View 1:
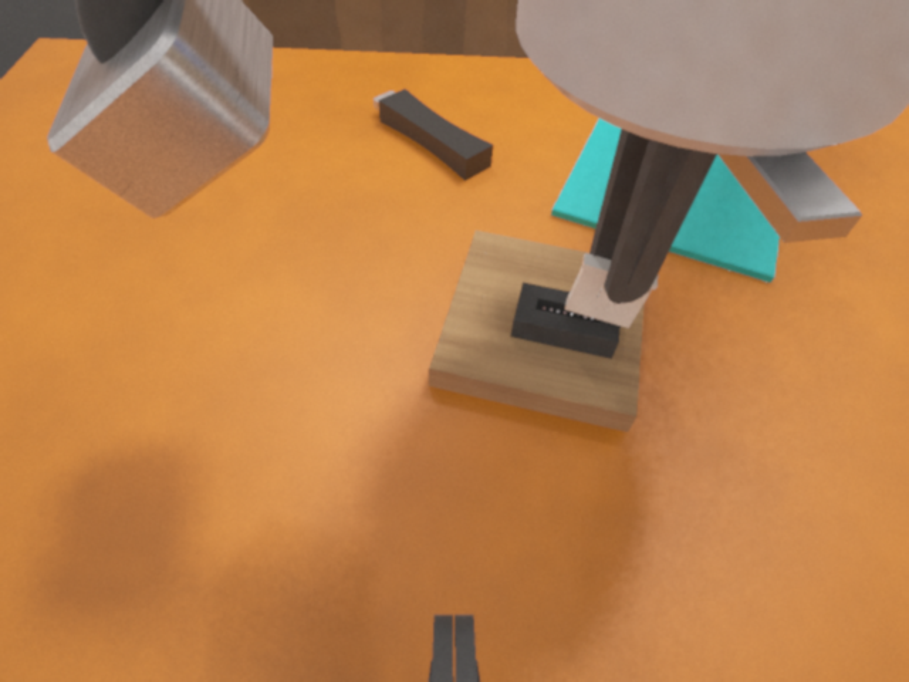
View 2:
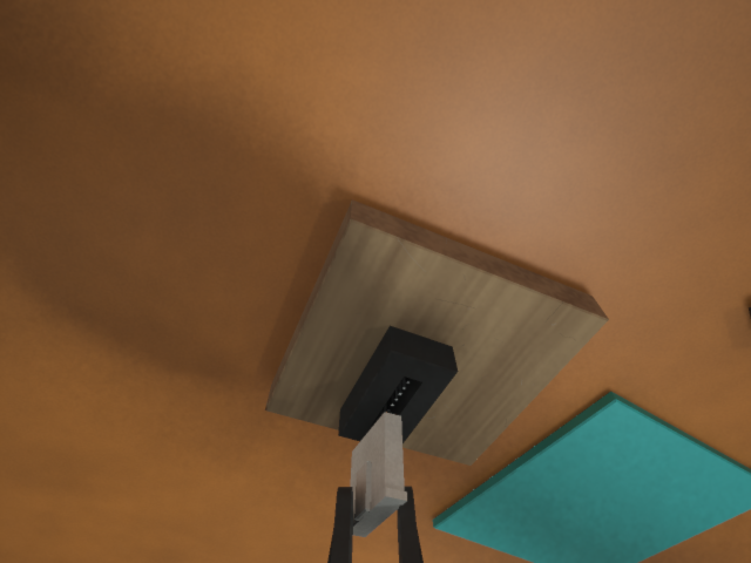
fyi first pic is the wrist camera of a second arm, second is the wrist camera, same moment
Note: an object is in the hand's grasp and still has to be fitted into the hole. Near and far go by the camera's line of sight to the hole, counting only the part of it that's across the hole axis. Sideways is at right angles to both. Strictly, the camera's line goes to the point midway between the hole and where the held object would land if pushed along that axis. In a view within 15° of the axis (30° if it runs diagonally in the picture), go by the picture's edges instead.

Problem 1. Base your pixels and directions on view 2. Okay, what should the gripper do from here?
Tilt the object's rear end 6° nearer to the camera, pivoting on its leading end. Move the object 5.6 mm to the right and 7.9 mm nearer to the camera. Then slide it straight in.
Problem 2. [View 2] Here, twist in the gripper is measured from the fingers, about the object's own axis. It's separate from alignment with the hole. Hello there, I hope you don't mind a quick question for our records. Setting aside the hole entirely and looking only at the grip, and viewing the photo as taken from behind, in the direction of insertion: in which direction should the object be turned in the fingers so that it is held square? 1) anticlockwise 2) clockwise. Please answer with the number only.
1
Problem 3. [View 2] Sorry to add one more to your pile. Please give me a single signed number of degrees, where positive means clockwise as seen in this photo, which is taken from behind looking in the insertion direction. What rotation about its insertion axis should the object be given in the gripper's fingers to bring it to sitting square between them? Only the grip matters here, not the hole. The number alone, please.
-24
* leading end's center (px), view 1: x=597, y=314
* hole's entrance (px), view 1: x=569, y=310
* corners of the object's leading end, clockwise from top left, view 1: x=566, y=299, x=629, y=318, x=628, y=328, x=564, y=309
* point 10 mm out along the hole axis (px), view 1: x=574, y=291
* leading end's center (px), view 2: x=375, y=434
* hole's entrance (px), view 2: x=394, y=406
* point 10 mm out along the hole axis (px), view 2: x=396, y=437
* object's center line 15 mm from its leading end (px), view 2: x=374, y=487
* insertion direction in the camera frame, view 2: [-0.01, -0.56, 0.83]
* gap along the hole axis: 3.0 mm
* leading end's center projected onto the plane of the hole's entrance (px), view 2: x=375, y=425
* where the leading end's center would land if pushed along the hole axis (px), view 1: x=595, y=319
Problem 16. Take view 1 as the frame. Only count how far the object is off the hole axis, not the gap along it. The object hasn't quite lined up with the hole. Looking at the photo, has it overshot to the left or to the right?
It has overshot to the right.
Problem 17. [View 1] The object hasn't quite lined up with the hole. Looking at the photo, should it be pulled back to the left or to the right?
It should be pulled back to the left.
